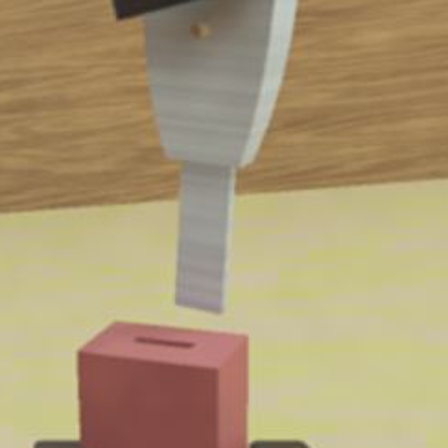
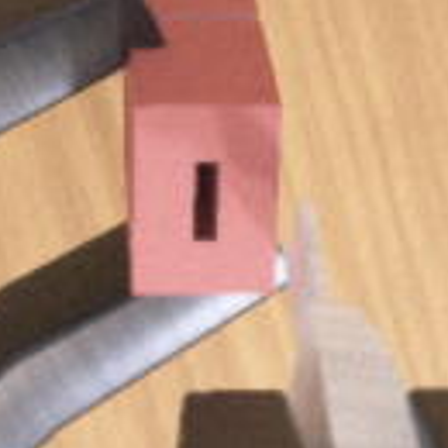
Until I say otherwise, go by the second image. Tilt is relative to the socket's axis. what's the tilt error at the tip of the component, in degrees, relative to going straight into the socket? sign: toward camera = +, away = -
+3.5°

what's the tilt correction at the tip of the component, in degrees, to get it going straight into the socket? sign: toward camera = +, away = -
-3.5°

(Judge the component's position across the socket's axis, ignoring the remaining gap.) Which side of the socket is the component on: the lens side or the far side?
the far side

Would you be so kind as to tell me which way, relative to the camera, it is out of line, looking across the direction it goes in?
Away from the camera

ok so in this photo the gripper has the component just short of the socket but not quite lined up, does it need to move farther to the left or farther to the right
farther to the left

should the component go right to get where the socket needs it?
no

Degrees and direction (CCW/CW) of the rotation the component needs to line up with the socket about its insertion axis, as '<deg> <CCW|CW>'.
8.2 CCW

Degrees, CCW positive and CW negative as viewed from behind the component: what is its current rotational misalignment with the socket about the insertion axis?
-8.2°
